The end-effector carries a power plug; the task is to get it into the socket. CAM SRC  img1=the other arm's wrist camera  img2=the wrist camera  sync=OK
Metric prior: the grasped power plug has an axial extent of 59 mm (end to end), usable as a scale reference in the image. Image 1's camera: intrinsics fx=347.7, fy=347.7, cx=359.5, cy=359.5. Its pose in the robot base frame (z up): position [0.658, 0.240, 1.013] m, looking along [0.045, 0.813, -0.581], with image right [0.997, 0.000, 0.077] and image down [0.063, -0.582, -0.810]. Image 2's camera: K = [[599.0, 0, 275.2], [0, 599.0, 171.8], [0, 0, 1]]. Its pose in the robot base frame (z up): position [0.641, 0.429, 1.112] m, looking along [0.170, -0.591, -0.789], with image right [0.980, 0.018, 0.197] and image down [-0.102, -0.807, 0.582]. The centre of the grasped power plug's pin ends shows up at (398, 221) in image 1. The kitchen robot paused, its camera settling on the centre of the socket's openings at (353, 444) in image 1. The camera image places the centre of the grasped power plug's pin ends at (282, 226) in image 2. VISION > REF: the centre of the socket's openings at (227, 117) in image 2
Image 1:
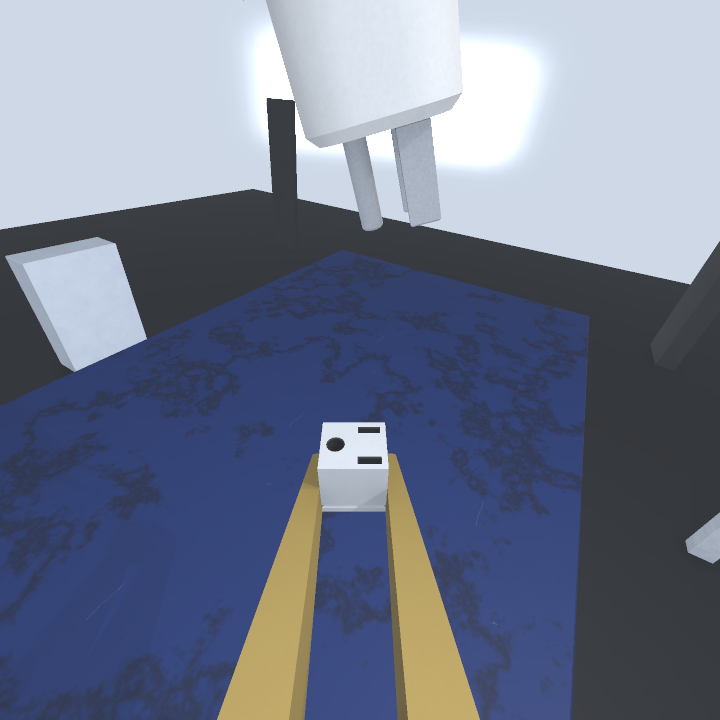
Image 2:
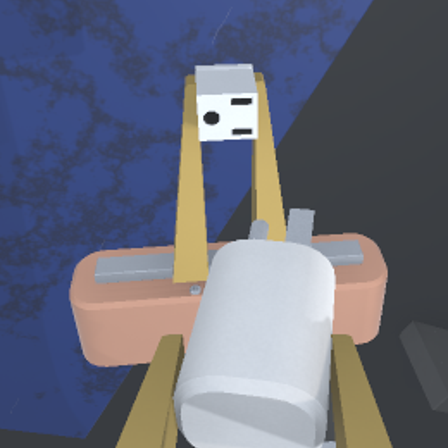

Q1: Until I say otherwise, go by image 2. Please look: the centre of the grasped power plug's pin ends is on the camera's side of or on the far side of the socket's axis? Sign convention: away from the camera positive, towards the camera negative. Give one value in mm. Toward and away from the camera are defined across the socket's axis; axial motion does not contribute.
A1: -4.9
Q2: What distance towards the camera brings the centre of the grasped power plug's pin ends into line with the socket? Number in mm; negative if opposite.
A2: -4.9
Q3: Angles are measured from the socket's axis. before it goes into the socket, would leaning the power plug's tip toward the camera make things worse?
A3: no
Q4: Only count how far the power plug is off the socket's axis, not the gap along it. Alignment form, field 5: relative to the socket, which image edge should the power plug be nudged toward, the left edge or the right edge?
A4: Left edge
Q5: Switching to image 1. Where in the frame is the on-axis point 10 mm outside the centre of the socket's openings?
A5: (353, 422)
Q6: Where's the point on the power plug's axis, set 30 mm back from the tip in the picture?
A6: (368, 49)
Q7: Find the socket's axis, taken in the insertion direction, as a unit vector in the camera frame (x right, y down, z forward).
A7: [0.00, 0.81, 0.59]
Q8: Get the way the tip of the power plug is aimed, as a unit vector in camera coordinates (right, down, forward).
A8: [0.24, 0.79, 0.57]
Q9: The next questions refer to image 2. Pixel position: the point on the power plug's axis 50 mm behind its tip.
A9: (254, 390)
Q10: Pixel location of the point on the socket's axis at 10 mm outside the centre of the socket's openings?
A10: (229, 132)
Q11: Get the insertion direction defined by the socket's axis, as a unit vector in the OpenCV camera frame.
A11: [-0.12, -0.59, 0.80]
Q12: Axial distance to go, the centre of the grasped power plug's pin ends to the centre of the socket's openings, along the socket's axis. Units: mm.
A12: 68.0 mm
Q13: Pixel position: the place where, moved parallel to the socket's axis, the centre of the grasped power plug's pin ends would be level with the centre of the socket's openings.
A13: (257, 101)
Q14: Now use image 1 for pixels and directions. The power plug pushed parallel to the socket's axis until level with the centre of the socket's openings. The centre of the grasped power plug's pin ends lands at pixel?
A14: (385, 430)
